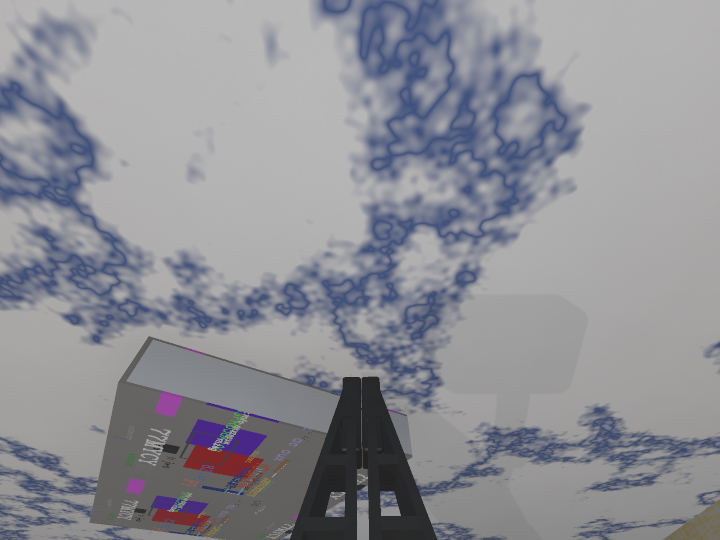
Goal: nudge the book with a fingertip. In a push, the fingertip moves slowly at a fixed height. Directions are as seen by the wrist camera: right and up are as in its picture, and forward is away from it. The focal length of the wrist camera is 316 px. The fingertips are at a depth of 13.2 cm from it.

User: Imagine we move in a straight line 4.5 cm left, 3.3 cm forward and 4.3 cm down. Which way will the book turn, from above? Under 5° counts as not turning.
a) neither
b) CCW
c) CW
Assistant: a

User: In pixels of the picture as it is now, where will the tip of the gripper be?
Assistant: [274, 446]
